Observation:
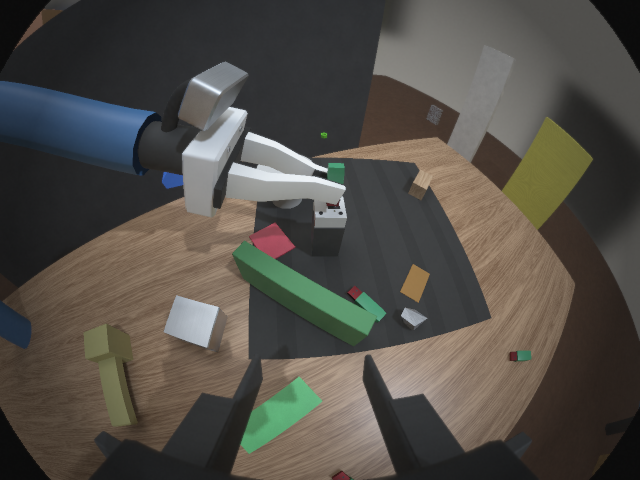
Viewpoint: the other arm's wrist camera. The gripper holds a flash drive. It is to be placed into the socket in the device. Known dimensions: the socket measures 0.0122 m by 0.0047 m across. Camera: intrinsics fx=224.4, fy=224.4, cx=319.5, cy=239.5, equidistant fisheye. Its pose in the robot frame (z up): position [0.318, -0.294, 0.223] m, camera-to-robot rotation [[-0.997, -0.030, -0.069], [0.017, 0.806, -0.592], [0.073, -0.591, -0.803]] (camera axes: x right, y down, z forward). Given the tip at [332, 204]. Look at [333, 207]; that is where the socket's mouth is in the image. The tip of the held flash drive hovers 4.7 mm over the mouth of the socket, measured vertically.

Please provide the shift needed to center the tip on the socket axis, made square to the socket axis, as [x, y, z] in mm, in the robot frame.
[-2.1, -1.2, 0.0]
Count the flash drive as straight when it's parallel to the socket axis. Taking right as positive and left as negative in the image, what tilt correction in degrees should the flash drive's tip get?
-2°
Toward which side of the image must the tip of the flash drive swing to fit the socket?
Left
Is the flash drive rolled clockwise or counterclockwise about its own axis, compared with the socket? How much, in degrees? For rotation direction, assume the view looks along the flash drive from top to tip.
Unclear from this view: somewhere between 18 degrees clockwise and 10 degrees counterclockwise. A closer look or another angle would help.
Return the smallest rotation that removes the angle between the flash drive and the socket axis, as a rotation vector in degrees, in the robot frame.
[0, -2, 0]
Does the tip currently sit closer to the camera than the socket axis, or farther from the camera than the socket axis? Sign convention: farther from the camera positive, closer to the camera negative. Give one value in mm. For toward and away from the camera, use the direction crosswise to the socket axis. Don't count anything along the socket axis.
-1.6
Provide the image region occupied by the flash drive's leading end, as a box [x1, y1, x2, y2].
[326, 203, 338, 206]
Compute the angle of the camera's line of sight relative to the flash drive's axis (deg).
46 degrees
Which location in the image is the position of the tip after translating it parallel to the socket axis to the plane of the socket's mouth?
[331, 208]
